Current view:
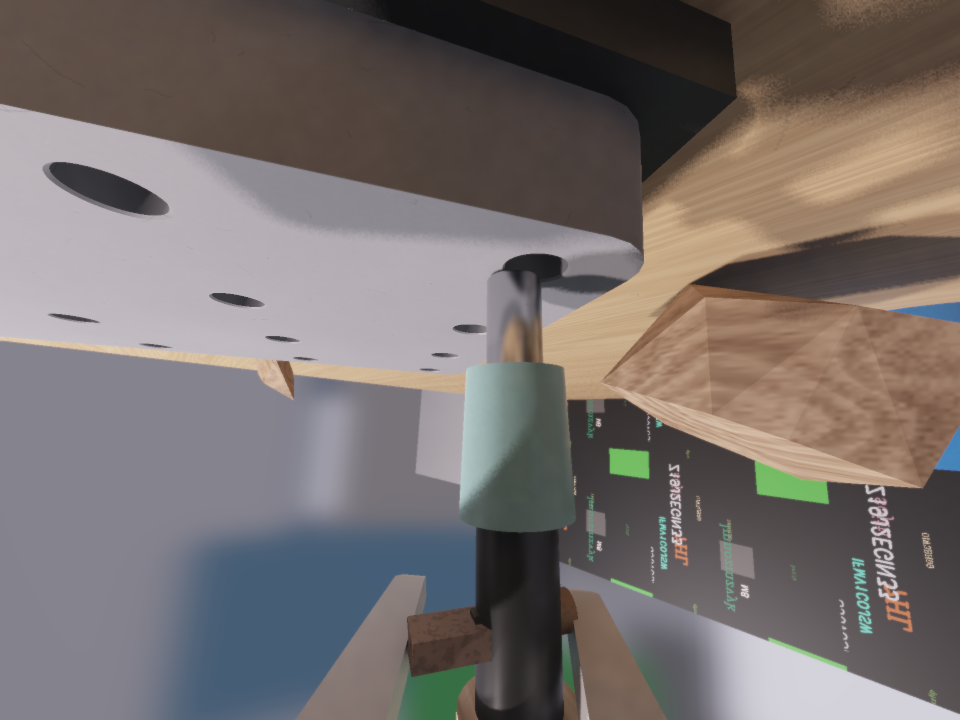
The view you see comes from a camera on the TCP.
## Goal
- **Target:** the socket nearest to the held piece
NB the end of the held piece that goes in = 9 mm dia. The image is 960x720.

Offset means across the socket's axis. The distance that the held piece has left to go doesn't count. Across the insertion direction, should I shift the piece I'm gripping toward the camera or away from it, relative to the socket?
I should shift it toward the camera.

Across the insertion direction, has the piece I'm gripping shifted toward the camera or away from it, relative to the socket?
It has shifted away from the camera.

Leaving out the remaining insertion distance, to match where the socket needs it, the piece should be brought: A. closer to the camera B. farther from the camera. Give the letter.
A

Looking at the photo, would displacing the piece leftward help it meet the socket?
No

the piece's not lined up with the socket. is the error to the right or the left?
to the left

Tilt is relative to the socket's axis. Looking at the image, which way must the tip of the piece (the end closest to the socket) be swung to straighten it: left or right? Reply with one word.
right

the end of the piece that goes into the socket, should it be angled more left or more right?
right

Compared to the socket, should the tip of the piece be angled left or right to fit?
Right.
